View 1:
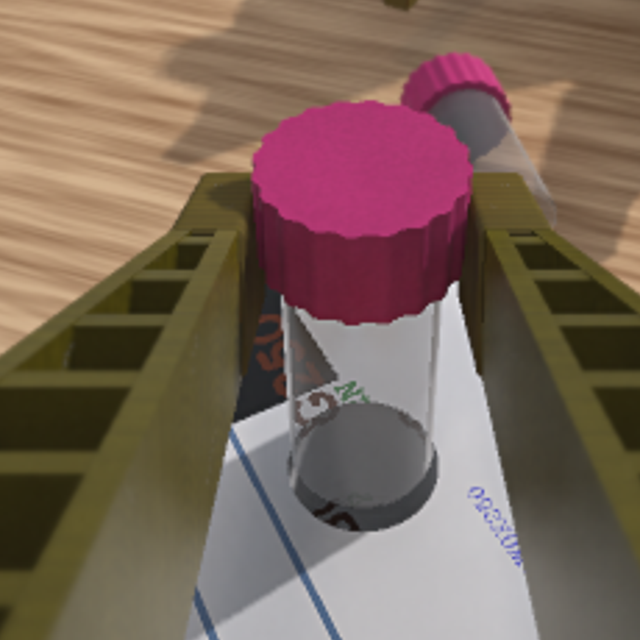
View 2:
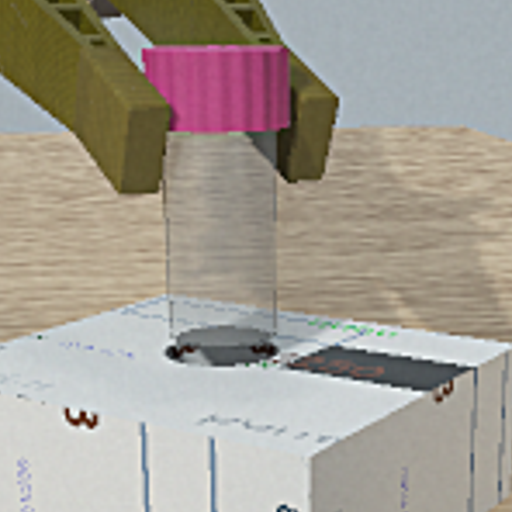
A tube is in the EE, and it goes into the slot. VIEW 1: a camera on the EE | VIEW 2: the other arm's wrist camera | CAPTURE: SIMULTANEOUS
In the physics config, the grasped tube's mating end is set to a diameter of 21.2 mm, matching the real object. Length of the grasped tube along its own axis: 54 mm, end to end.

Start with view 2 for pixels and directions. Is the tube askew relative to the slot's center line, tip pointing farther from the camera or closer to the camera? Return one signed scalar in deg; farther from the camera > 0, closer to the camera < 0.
0
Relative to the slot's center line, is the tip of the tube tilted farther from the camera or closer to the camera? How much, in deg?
0°
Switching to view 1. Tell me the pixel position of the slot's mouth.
(363, 462)
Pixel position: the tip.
(361, 447)
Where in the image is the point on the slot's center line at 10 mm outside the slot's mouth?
(363, 419)
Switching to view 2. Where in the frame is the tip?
(223, 337)
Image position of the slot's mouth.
(221, 350)
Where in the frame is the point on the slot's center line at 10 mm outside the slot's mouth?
(220, 300)
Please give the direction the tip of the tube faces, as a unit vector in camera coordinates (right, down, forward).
[0.00, 0.94, 0.33]
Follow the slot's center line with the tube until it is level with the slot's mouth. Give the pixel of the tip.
(224, 351)
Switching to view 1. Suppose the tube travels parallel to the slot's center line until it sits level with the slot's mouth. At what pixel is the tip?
(361, 459)
